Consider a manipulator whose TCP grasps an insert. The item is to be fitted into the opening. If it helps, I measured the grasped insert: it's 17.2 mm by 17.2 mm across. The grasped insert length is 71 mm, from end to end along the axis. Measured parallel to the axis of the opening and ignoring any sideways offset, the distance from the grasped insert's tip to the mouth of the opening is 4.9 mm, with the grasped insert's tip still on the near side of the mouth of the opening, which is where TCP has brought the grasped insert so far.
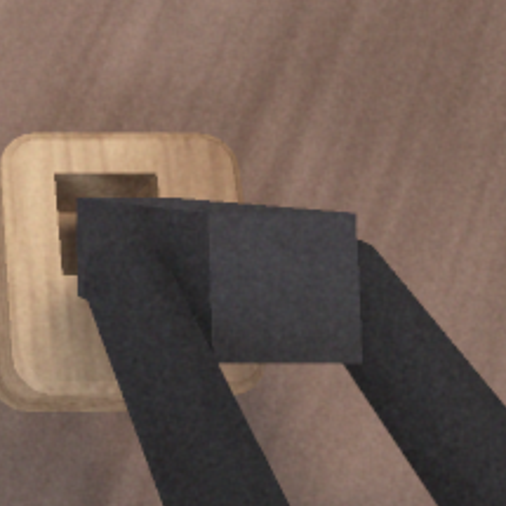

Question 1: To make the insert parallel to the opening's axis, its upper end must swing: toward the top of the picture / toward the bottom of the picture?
up
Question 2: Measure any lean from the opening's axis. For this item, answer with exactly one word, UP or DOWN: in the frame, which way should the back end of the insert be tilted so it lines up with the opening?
UP
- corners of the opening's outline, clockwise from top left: [54, 173], [156, 173], [168, 275], [62, 275]
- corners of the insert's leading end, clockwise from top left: [75, 197], [173, 197], [175, 296], [77, 296]
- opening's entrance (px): [110, 223]
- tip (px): [125, 246]
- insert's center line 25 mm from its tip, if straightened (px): [164, 209]
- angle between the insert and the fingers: 28 deg
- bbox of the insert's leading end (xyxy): [75, 197, 175, 296]
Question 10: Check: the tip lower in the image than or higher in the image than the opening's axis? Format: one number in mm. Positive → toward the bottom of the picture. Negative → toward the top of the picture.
5.4
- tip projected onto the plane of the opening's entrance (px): [119, 253]
